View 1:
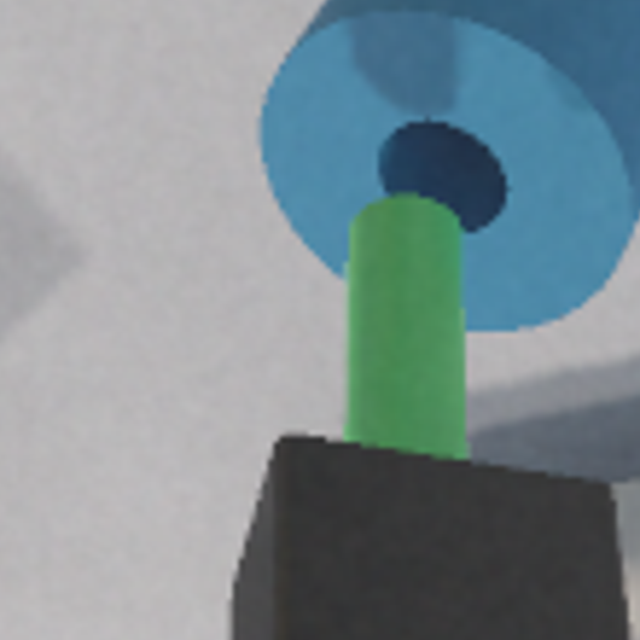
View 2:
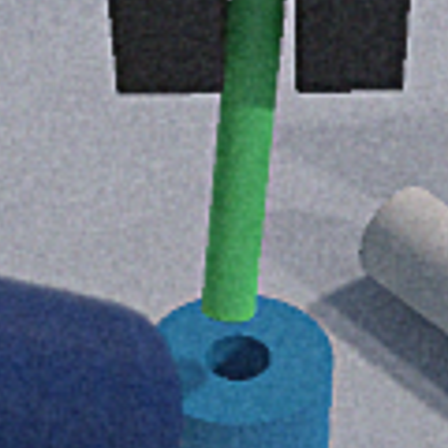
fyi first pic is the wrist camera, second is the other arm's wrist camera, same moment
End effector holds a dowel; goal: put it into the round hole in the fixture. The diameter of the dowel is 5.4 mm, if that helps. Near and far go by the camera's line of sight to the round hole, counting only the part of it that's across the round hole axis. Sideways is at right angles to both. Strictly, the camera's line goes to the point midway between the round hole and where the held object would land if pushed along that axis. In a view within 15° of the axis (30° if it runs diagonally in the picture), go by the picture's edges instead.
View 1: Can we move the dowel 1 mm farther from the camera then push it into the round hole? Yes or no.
No. Swing the dowel's back end 21.4° left, pivoting on its tip. Then make that move, and guide it straight in.
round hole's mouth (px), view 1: (442, 177)
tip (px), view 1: (405, 230)
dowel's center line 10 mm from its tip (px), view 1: (405, 395)
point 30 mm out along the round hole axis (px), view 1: (202, 600)
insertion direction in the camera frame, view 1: [0.34, -0.55, 0.76]
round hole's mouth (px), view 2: (237, 357)
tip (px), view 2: (227, 314)
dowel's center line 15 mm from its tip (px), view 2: (241, 163)
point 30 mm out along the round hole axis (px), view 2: (242, 109)
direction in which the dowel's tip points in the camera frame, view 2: [-0.08, 0.83, 0.55]
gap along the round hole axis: 6 mm
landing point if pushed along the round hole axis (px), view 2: (226, 358)
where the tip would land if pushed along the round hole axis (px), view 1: (444, 160)
